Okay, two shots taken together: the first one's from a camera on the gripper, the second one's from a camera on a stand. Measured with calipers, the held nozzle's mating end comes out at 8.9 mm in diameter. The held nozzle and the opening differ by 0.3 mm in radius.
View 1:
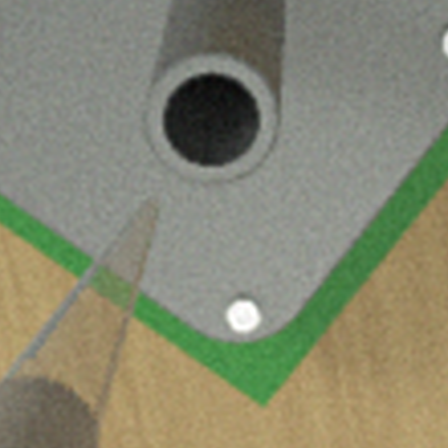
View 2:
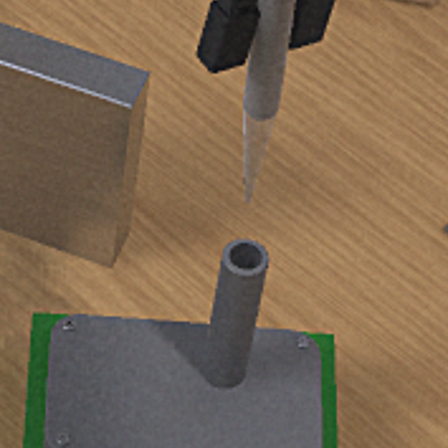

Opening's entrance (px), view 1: (211, 120)
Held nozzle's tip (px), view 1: (150, 207)
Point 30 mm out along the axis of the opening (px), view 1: (198, 204)
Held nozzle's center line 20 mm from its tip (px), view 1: (105, 295)
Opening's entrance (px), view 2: (245, 256)
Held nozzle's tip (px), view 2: (247, 200)
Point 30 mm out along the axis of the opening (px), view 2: (259, 187)
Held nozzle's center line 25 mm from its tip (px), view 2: (254, 150)
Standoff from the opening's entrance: 0.028 m
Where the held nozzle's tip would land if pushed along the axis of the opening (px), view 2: (235, 264)
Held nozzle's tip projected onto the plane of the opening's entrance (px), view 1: (167, 128)

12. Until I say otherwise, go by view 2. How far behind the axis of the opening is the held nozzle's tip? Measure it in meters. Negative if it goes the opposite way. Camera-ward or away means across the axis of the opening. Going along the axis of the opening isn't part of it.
-0.004

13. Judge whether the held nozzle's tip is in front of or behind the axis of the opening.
In front

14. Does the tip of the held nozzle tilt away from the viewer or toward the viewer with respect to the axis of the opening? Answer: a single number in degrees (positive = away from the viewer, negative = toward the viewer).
+8

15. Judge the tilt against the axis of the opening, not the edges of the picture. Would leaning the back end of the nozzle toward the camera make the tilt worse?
Yes

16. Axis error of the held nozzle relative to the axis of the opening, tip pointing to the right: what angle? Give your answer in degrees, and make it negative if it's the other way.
+1

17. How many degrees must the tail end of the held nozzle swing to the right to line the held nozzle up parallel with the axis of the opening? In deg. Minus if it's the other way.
+1
